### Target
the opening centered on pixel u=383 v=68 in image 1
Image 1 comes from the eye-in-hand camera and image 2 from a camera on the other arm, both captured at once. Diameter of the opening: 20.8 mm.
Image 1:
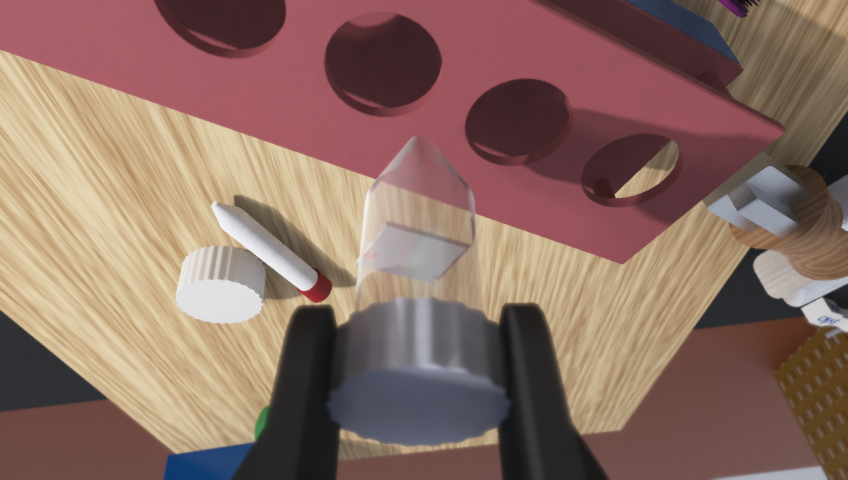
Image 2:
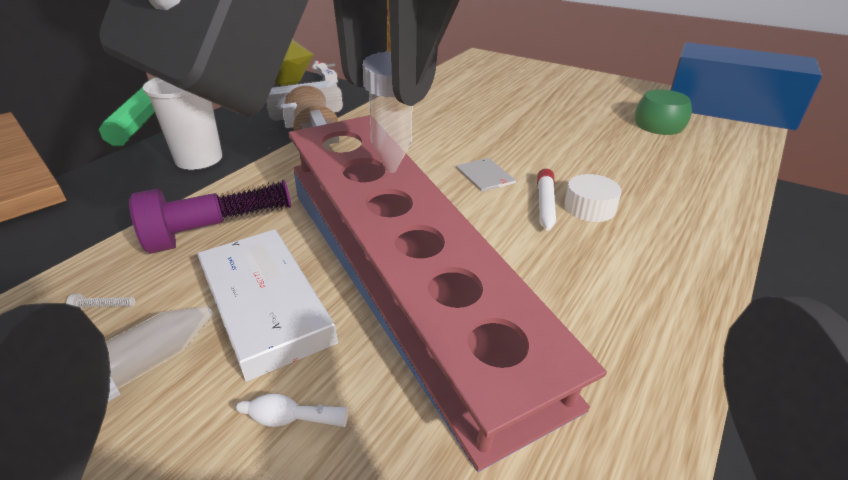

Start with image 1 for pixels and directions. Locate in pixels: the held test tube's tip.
(420, 144)
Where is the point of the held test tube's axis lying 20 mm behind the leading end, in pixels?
(419, 226)
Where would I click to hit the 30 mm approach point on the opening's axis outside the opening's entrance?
(375, 186)
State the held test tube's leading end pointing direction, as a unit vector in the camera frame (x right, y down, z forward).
[0.00, -0.74, 0.67]
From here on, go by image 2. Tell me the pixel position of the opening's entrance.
(389, 202)
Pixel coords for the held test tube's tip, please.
(391, 170)
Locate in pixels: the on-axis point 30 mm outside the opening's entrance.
(389, 143)
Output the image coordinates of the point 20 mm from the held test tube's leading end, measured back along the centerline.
(391, 131)
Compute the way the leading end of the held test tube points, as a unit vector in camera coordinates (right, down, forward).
[-0.04, 0.73, 0.68]
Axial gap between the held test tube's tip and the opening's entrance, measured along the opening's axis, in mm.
9.5 mm
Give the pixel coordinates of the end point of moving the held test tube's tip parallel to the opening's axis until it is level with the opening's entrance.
(391, 187)
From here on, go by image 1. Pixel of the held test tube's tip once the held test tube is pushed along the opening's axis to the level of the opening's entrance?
(420, 112)
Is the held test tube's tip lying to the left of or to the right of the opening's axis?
right
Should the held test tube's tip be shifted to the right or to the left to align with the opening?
left
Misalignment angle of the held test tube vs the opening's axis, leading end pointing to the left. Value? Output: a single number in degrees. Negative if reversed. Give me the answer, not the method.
-1
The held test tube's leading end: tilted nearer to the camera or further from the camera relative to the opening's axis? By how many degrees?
1° further
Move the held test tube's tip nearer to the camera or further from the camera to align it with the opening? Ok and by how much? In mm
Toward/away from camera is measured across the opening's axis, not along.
9.0 mm nearer
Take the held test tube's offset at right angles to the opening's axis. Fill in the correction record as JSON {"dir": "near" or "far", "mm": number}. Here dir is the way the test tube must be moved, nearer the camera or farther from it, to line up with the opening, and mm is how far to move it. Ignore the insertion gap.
{"dir": "near", "mm": 9.0}
